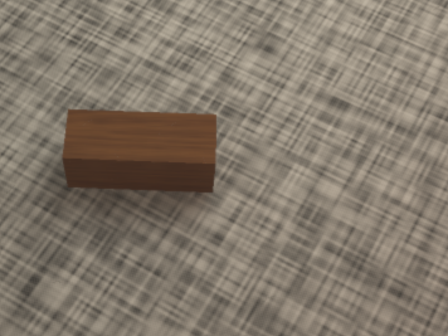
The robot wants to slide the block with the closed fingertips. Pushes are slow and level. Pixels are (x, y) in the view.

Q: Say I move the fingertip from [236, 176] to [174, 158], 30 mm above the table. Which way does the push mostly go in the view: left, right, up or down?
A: left

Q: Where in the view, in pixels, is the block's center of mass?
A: [141, 151]

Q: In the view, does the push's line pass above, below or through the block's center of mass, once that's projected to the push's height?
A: Through it

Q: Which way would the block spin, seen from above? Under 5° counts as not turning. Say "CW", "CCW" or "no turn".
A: no turn
